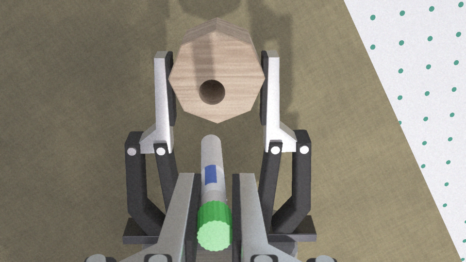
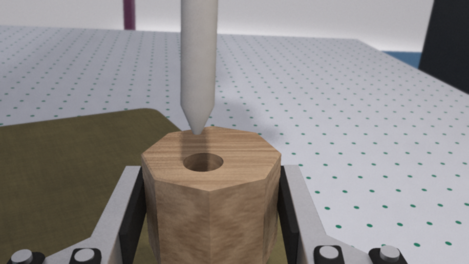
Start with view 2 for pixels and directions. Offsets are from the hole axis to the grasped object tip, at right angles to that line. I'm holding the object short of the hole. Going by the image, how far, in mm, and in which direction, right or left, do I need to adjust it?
1.5 mm, right

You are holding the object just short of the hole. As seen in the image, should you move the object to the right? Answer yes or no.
Yes

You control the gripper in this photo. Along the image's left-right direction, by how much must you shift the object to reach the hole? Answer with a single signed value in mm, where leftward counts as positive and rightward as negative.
-1.5 mm

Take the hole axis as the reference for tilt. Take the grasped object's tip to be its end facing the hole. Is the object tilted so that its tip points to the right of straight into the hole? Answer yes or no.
no

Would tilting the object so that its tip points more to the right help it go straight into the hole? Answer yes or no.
yes

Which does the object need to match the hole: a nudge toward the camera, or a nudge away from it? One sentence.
It needs a nudge away from the camera.

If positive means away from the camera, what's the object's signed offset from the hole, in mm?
-15.2 mm

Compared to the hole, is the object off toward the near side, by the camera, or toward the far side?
Toward the near side, 15.2 mm.

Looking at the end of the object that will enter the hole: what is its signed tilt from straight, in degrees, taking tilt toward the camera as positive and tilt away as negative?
2°
